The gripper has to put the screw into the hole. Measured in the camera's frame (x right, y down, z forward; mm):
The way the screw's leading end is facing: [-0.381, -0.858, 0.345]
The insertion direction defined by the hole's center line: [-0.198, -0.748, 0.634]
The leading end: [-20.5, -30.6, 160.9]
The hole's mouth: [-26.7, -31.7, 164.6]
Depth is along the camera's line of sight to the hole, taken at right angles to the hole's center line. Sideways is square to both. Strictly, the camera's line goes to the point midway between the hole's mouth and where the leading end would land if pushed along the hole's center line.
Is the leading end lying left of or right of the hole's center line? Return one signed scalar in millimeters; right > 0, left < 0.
5
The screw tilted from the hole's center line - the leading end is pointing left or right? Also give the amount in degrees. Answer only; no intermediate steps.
left, 11.1°
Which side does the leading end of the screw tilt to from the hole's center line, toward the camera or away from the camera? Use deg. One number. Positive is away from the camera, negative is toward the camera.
-17.6
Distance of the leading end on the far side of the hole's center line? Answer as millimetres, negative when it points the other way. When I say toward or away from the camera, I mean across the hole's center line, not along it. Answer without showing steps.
-2
